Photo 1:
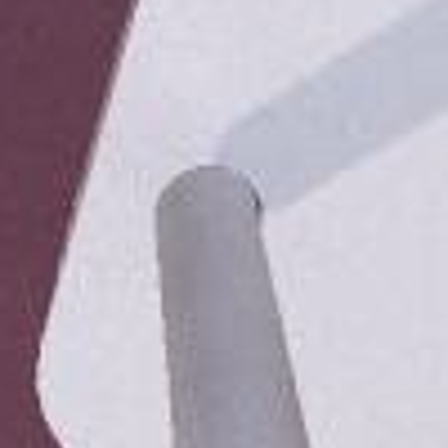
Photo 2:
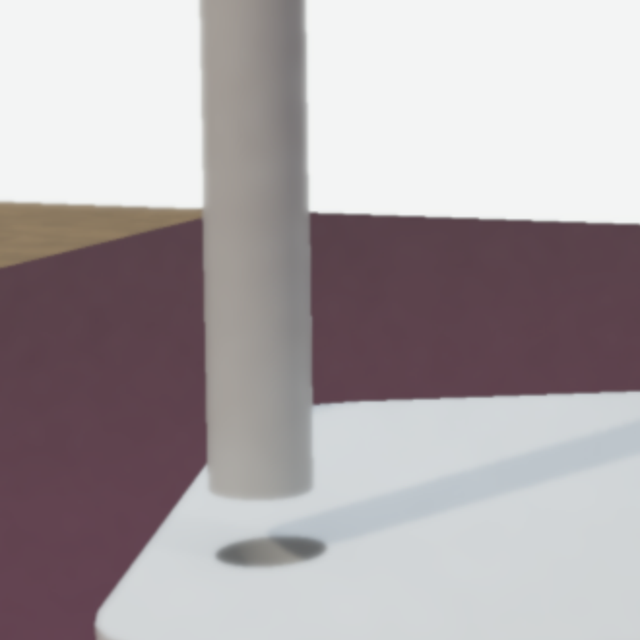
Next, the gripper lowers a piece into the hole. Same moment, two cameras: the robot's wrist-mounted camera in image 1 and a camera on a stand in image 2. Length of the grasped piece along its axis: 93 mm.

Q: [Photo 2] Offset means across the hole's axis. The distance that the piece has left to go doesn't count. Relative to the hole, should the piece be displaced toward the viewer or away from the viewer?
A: Toward the viewer

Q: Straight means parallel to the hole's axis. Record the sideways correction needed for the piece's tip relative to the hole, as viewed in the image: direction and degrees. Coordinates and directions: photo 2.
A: Right, 3°
